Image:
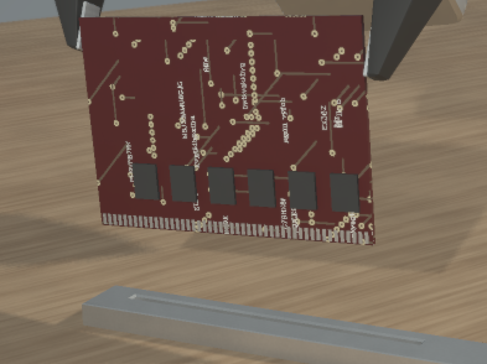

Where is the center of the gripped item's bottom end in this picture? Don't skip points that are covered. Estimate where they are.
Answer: (231, 234)
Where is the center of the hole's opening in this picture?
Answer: (270, 318)
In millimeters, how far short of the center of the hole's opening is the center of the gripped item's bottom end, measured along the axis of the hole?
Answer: 25.4 mm
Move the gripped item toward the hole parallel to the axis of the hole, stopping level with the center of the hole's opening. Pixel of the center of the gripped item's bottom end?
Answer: (233, 311)
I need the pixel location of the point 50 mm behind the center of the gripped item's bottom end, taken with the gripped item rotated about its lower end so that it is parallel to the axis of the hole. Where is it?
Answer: (228, 73)
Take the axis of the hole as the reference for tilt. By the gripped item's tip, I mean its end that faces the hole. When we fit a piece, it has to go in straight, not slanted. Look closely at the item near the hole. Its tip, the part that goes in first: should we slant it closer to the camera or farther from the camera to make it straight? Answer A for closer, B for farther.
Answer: B
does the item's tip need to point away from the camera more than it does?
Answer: yes
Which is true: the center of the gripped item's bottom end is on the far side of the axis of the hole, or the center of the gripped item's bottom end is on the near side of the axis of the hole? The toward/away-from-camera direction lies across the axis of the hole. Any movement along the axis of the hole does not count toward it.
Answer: Far side
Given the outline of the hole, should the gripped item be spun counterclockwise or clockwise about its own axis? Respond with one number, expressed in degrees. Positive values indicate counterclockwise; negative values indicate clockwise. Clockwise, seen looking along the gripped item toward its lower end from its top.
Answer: 3
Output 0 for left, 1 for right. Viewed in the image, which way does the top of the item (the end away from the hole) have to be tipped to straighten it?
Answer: 1
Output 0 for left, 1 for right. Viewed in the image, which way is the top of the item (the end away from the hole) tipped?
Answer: 0
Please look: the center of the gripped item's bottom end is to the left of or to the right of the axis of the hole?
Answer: Left
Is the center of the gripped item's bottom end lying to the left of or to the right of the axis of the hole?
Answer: Left
